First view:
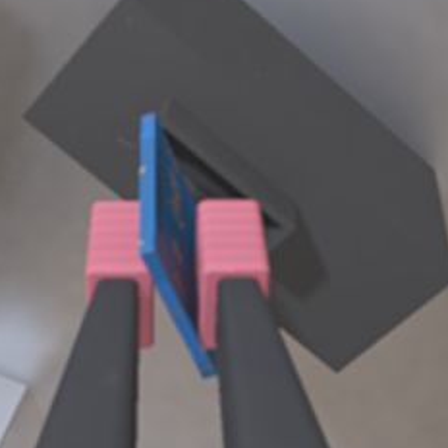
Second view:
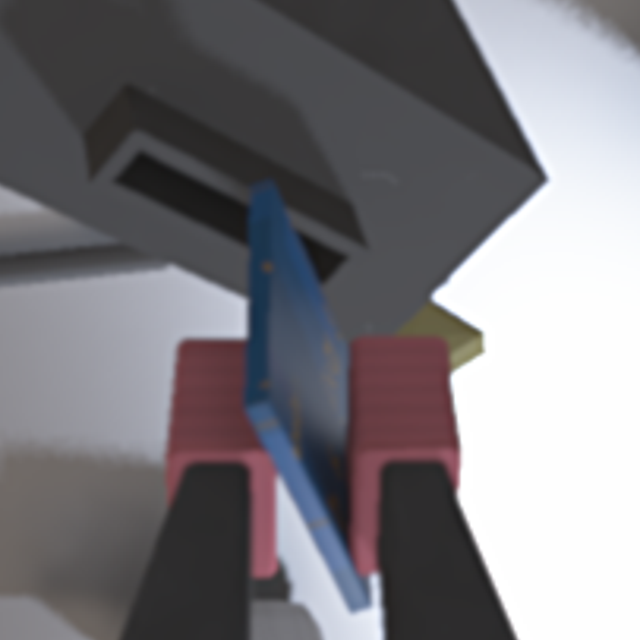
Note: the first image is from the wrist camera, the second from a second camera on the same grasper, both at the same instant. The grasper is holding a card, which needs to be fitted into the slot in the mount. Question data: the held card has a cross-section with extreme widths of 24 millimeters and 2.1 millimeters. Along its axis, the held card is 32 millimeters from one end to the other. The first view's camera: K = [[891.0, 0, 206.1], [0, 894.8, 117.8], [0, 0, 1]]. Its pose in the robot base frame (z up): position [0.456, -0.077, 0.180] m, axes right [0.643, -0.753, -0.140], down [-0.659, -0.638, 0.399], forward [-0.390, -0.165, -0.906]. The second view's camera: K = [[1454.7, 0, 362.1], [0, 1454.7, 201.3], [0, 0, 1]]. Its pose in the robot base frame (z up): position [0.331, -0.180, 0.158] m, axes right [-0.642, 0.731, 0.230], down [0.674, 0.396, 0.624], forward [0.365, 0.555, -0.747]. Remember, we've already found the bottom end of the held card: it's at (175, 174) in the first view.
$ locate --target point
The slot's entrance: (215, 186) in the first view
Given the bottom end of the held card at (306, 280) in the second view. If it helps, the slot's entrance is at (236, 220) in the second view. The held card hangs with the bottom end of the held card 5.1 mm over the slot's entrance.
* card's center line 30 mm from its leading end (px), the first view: (179, 307)
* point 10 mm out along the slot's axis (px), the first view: (207, 216)
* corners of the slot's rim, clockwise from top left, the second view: (139, 148), (351, 256), (323, 285), (111, 181)
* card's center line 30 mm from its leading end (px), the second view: (311, 496)
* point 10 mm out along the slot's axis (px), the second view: (254, 289)
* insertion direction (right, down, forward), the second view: [-0.23, -0.62, 0.75]
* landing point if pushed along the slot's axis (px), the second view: (296, 246)
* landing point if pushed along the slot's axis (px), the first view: (181, 160)
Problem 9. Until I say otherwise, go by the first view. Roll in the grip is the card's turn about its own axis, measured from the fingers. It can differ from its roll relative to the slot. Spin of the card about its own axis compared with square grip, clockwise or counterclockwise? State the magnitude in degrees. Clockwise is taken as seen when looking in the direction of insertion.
counterclockwise, 21 deg
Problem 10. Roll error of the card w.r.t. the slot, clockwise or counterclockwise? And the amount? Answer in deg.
clockwise, 31 deg
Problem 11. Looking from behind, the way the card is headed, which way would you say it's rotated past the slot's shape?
Clockwise.
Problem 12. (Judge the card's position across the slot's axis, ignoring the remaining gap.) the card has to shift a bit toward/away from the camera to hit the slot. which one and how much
away, 2.7 mm
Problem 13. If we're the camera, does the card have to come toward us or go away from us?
away from us
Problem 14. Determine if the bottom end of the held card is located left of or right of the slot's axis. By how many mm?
left, 6.8 mm
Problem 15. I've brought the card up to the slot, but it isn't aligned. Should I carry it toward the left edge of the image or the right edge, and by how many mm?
The right edge, 6.8 mm
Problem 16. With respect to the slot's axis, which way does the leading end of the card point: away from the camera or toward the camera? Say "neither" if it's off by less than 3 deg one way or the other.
toward
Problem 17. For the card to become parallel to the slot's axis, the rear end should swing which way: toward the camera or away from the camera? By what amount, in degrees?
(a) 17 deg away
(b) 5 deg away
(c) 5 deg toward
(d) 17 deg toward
c
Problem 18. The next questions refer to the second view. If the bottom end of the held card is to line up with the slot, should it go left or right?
left
